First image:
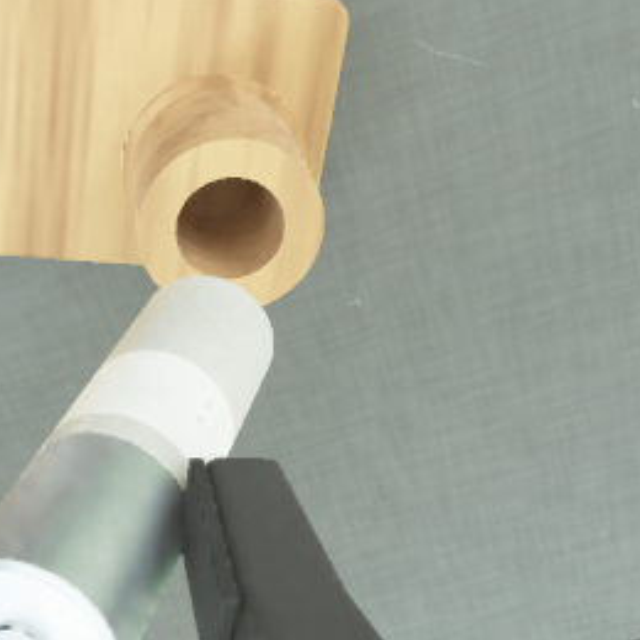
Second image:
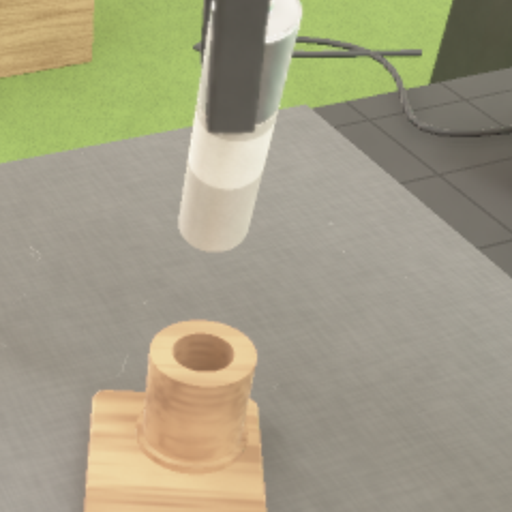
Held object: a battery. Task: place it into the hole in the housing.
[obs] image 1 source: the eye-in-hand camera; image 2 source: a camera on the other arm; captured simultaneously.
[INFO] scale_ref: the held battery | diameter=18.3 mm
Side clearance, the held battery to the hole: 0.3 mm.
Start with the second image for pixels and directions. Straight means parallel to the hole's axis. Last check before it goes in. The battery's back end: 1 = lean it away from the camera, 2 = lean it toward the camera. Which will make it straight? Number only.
1

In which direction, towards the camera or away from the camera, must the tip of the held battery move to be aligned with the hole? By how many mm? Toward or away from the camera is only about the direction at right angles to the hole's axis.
Away, 8.8 mm

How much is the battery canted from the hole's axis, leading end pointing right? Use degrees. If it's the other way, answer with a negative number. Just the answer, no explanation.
-3

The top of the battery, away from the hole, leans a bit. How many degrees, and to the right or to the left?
3° to the right

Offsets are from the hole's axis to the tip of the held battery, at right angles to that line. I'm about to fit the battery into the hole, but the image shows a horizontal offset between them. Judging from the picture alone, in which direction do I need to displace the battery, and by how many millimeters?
Right, 2.2 mm.
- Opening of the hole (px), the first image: (230, 229)
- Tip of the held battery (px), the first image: (206, 337)
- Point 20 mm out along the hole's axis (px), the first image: (243, 277)
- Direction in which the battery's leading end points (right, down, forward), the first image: [0.36, -0.46, 0.81]
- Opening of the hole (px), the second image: (203, 352)
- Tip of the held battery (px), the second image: (213, 224)
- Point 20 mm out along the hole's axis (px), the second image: (211, 295)
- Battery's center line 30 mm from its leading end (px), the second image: (230, 138)
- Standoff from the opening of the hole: 47.6 mm
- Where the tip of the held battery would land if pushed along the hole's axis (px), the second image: (193, 369)
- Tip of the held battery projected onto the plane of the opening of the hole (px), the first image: (182, 209)

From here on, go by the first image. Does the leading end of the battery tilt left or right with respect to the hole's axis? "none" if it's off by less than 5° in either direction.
Right

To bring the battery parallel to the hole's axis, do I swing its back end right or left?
Right
